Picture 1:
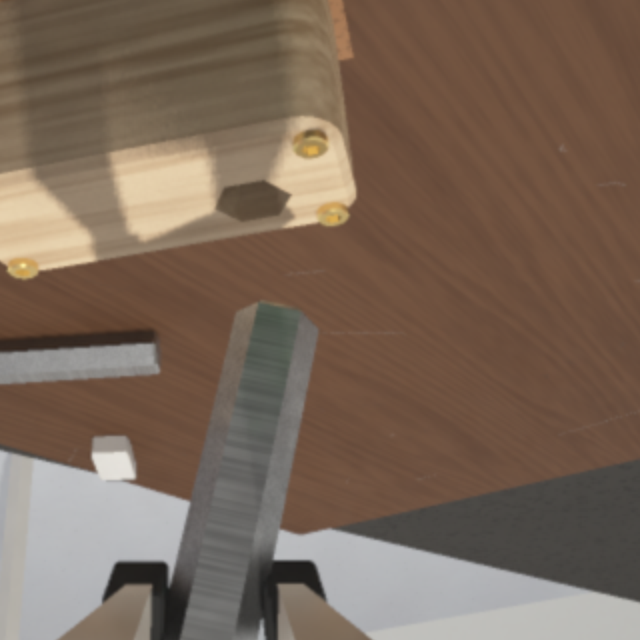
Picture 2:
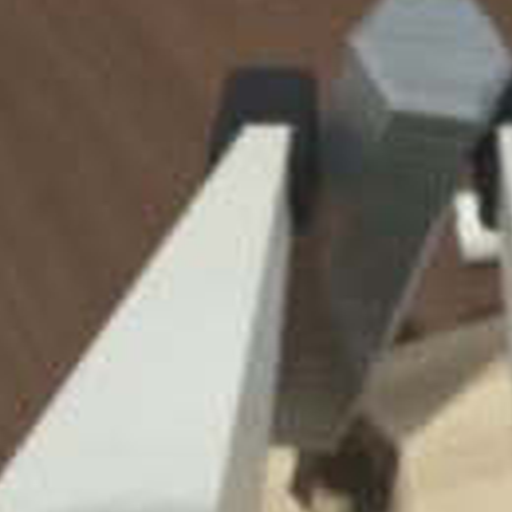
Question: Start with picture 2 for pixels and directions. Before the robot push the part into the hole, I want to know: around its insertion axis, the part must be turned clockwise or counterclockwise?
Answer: Counterclockwise
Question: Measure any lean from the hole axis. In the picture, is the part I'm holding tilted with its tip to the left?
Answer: Yes
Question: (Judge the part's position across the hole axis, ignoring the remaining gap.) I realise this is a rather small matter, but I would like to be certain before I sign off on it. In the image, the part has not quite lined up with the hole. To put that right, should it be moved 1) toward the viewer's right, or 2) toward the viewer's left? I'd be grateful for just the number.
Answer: 1
